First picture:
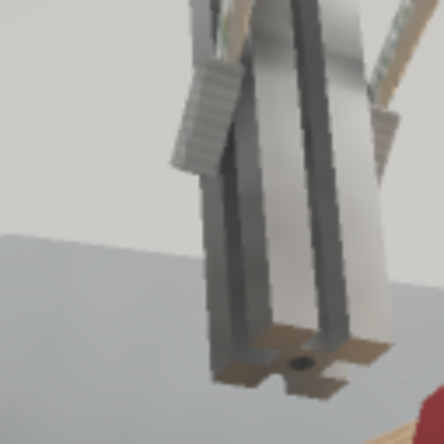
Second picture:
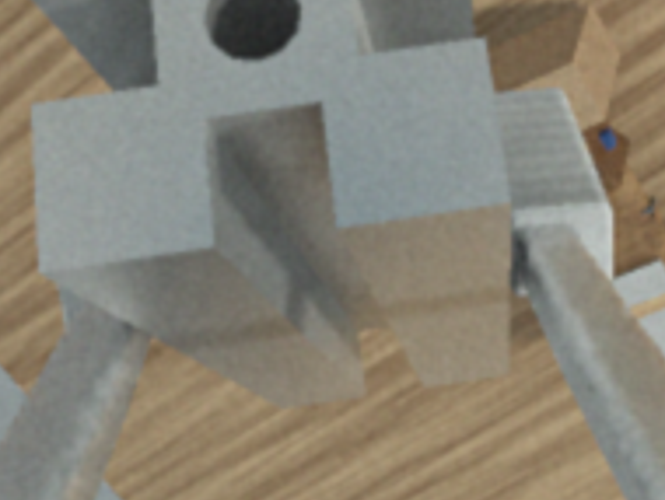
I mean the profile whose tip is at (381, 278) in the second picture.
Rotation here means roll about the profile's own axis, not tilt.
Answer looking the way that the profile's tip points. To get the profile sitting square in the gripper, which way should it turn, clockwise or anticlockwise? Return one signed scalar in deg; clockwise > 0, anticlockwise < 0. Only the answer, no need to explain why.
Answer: +2
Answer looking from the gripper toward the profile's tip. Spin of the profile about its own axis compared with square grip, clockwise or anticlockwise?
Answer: Anticlockwise
